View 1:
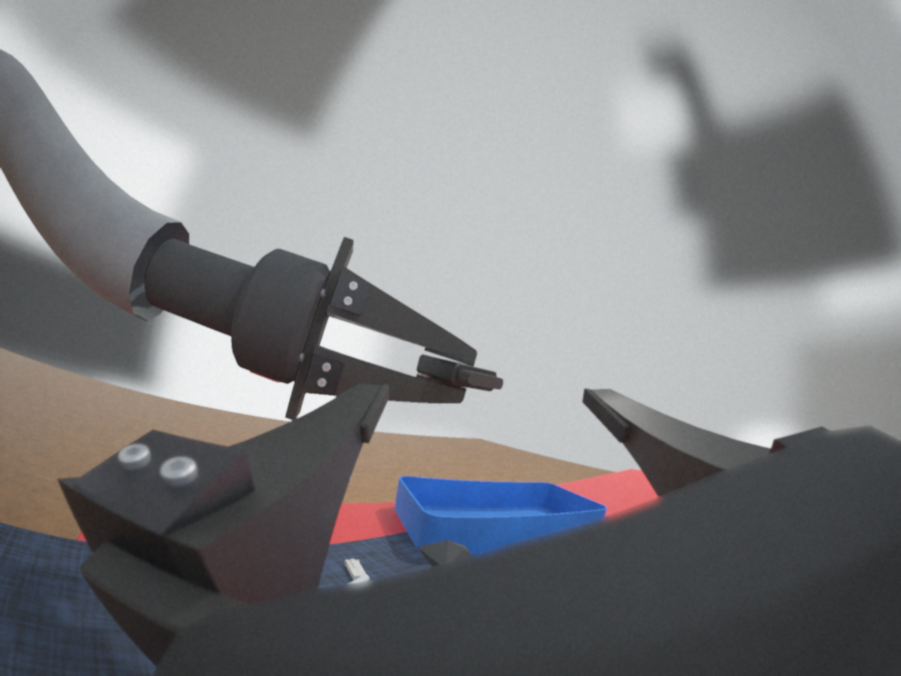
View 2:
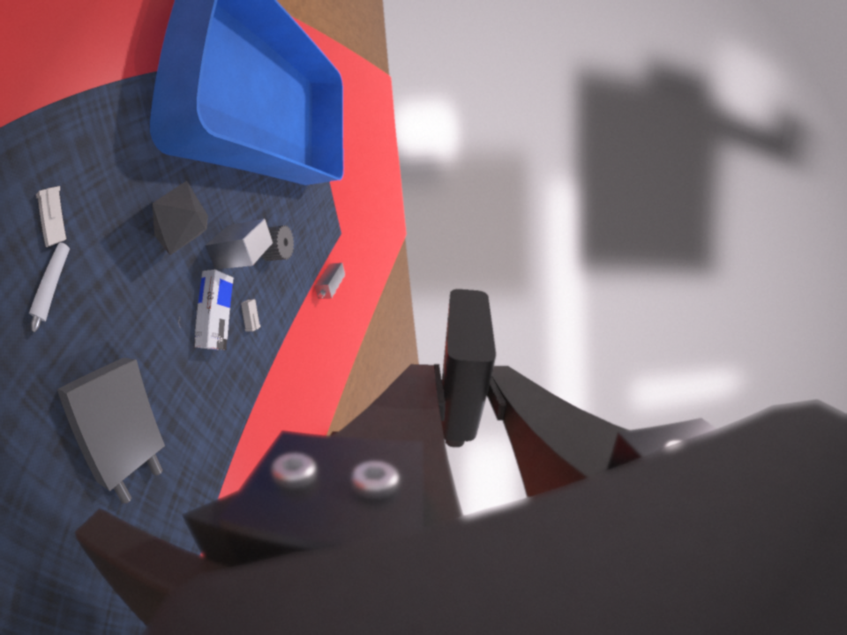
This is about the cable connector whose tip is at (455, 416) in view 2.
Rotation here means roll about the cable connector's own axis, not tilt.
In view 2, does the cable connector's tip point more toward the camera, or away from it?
away

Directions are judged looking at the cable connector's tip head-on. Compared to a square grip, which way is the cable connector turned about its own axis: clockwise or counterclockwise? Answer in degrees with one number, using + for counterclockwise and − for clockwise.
4.4

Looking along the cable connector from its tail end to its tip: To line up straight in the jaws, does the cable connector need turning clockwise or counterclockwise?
counterclockwise
